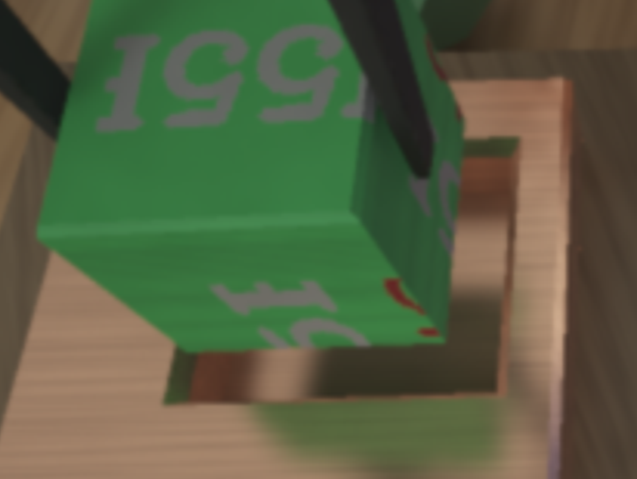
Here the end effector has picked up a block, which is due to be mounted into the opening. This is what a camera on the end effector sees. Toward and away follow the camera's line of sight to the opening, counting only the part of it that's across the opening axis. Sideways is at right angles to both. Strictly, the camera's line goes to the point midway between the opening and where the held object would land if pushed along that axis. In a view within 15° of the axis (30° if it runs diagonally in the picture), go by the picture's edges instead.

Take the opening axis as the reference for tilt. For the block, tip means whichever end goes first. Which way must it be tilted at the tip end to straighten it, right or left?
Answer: left
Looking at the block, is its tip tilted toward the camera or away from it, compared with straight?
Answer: away
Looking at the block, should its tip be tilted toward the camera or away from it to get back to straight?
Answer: toward
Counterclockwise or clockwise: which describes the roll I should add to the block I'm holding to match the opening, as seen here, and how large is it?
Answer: Counterclockwise, 2°.
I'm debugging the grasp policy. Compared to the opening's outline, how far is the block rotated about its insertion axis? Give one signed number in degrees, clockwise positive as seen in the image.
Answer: 2°
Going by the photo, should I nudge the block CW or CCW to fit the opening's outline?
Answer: Nudge it 2° CCW.
